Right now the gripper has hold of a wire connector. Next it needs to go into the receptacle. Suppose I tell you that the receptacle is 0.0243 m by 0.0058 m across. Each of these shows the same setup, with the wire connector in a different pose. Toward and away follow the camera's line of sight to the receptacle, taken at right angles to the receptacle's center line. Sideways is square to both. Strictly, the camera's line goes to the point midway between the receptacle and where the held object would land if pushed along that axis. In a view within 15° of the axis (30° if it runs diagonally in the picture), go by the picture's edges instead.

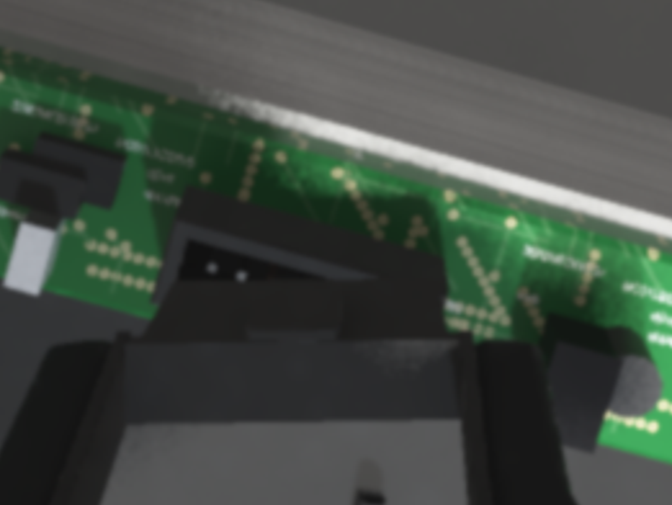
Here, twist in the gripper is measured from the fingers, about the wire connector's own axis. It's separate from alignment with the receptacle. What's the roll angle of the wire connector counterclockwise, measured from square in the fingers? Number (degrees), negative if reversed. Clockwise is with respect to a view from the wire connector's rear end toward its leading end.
0.3

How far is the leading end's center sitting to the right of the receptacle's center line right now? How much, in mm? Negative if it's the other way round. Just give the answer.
1

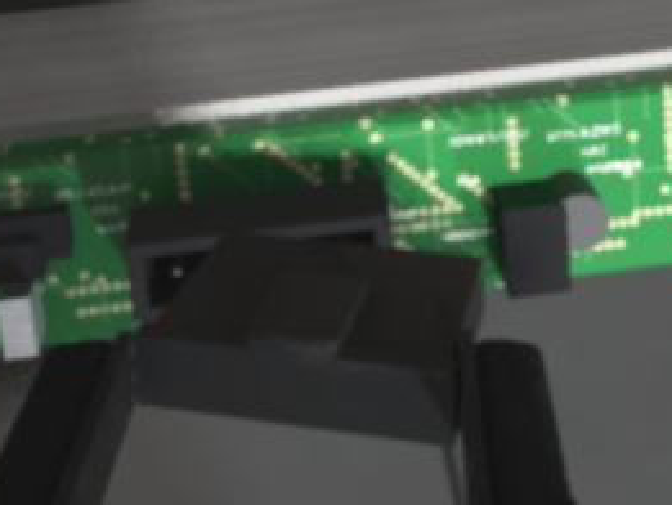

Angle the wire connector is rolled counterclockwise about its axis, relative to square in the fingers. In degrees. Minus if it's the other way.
0.0

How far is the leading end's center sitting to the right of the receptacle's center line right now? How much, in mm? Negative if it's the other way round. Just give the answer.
9

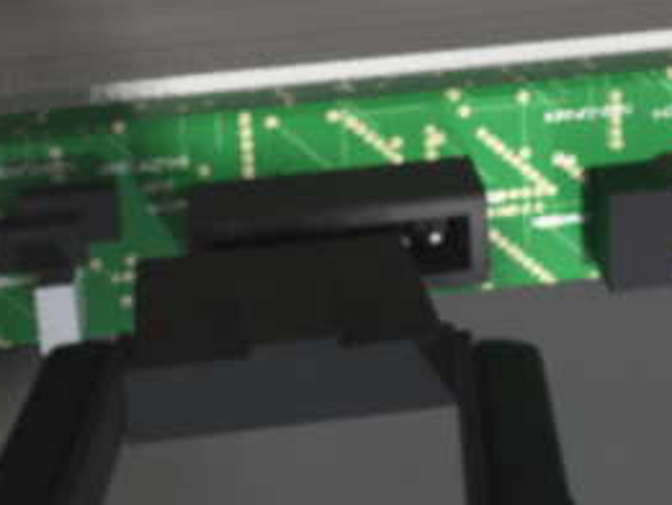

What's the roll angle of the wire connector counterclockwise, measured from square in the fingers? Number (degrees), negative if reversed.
0.4

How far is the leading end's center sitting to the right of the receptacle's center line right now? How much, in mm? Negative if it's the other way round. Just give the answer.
-7

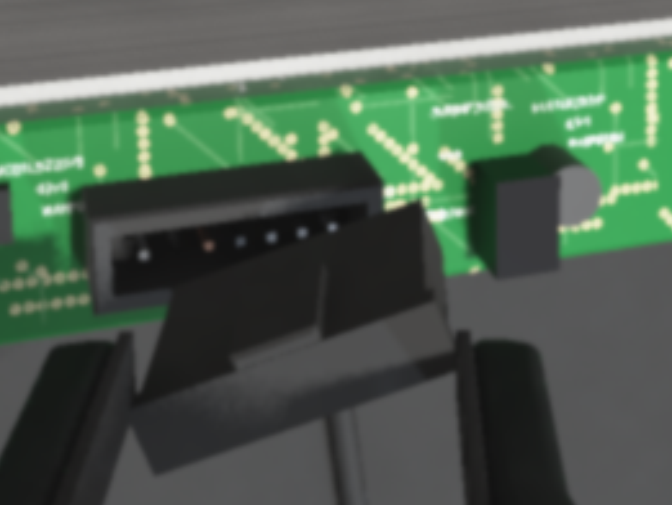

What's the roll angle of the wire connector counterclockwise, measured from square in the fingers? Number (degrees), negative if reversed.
20.9

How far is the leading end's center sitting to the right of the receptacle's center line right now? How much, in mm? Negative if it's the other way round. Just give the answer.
5

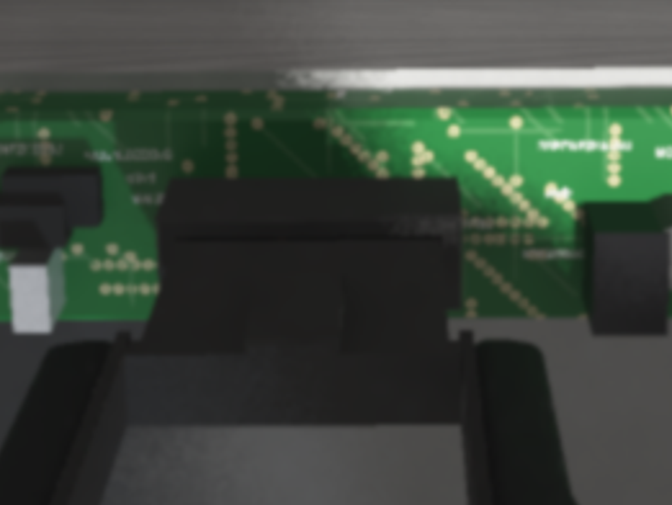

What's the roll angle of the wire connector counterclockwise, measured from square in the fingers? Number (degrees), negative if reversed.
0.0

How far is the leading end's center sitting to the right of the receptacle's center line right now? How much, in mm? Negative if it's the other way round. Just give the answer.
0

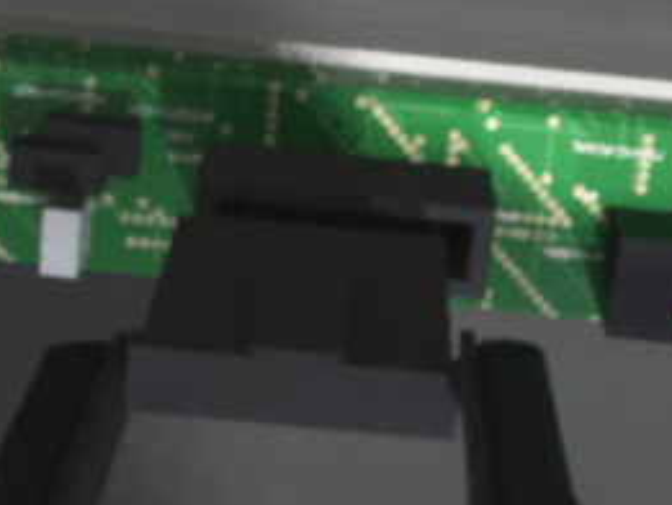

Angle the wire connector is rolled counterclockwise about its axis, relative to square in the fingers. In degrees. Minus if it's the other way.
-6.1

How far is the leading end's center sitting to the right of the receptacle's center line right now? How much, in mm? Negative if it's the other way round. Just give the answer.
-3

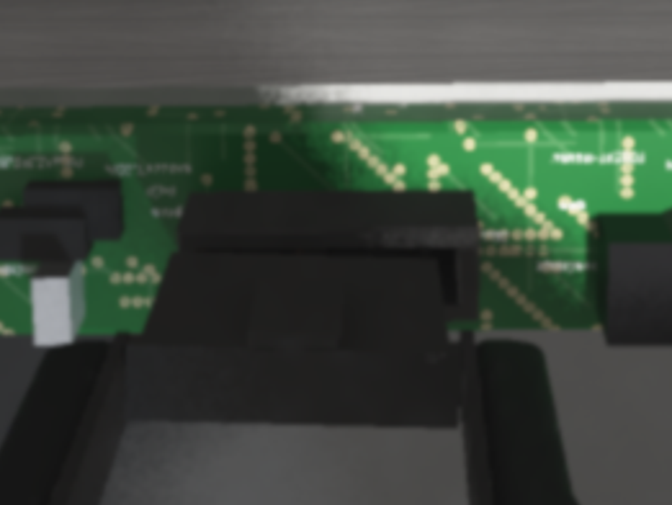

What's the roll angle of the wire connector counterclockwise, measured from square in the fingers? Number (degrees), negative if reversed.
-2.6

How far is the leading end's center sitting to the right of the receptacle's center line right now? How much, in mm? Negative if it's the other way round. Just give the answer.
-2

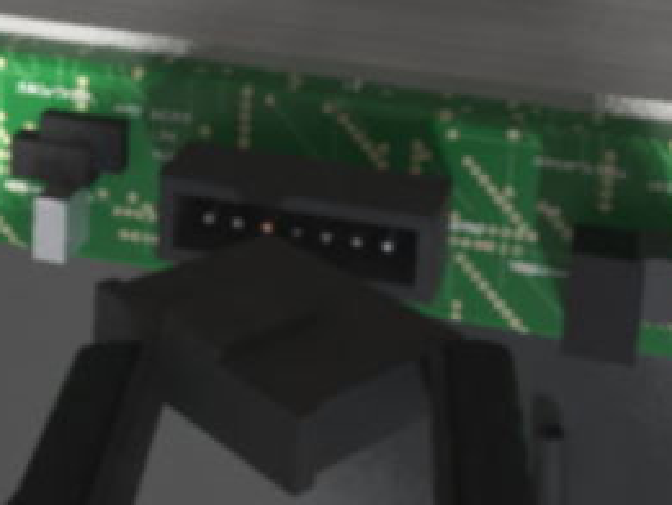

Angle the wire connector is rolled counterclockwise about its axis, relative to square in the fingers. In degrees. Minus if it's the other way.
-6.6

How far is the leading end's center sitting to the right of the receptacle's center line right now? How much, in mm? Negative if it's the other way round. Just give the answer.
9
